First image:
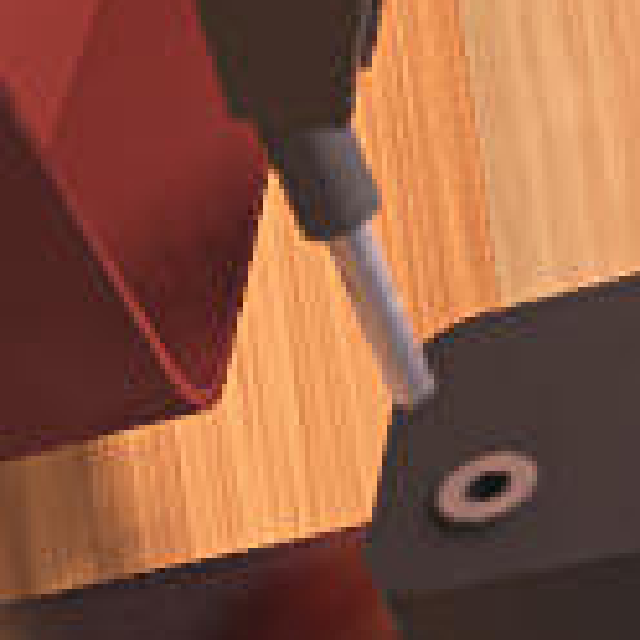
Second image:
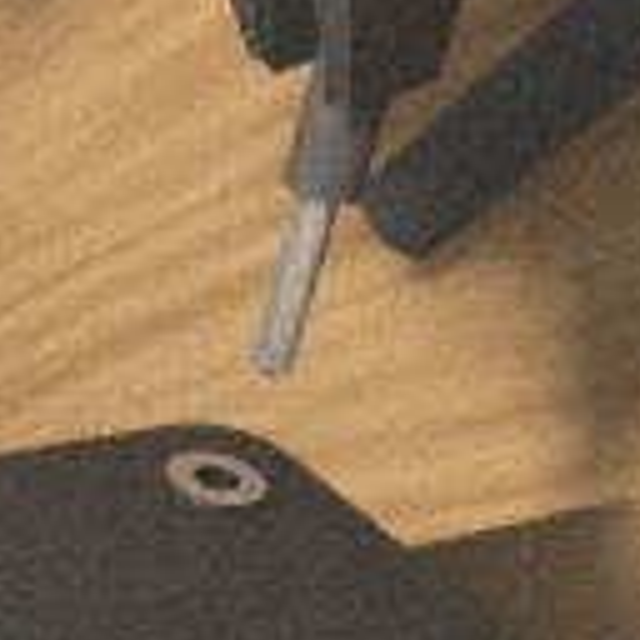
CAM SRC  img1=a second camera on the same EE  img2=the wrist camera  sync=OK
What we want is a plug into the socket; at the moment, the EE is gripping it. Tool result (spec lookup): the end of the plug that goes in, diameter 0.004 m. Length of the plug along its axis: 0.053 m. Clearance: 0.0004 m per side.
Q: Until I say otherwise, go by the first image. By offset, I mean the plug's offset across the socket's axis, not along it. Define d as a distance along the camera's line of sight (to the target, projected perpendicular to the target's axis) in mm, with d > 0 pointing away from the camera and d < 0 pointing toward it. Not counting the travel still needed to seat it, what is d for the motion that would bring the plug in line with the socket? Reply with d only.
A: -1
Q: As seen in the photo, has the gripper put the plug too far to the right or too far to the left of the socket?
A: It has put it too far to the left.
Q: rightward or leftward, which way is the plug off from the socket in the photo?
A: leftward
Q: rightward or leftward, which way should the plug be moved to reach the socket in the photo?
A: rightward
